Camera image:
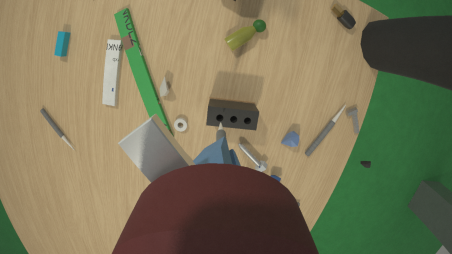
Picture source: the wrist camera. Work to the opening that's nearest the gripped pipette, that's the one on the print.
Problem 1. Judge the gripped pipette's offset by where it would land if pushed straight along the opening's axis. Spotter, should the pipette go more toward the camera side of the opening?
Yes

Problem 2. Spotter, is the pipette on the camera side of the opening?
No
